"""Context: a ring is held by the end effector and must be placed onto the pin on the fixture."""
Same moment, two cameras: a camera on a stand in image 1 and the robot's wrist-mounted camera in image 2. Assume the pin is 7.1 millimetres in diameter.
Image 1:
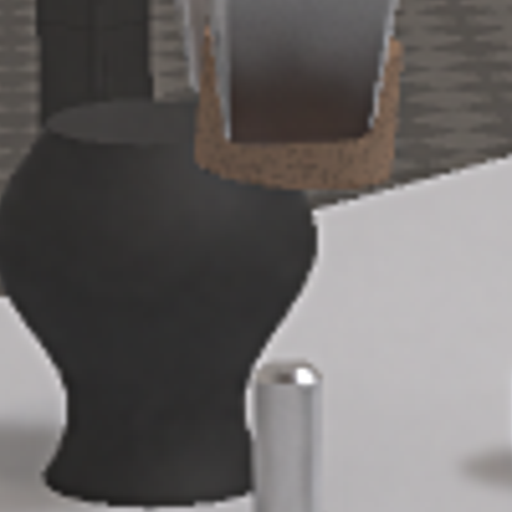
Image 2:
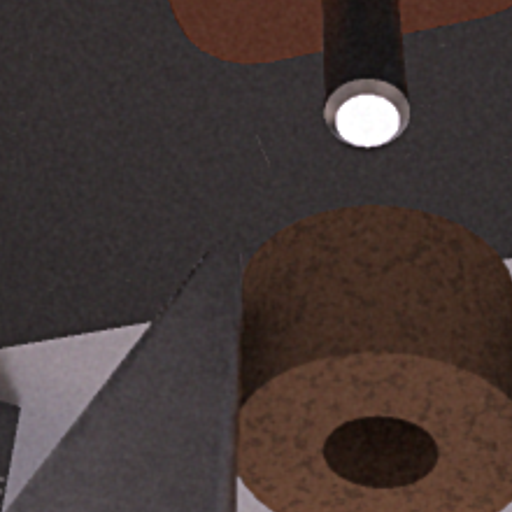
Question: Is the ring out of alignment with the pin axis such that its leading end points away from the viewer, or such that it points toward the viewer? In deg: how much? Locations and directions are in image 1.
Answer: toward, 0.5°
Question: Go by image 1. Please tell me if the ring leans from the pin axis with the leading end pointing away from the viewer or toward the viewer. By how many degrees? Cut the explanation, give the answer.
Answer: toward, 0.5°
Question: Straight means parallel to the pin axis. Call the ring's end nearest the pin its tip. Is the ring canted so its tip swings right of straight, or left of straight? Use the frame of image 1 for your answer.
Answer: Left
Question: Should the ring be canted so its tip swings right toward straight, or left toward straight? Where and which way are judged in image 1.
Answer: Right
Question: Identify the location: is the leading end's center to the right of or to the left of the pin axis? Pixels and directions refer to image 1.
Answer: right
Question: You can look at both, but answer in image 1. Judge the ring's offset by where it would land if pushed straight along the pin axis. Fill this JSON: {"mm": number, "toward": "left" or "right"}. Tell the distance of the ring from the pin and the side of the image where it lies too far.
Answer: {"mm": 0.8, "toward": "right"}
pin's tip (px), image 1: (287, 366)
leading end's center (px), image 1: (292, 167)
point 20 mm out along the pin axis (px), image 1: (285, 174)
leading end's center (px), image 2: (375, 300)
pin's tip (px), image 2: (367, 120)
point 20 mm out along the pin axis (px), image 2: (377, 286)
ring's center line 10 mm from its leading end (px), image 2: (379, 412)
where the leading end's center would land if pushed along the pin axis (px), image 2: (365, 127)
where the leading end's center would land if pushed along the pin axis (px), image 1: (294, 365)
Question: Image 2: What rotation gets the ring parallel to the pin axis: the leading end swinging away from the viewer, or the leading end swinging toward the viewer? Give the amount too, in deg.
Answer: away, 5.2°
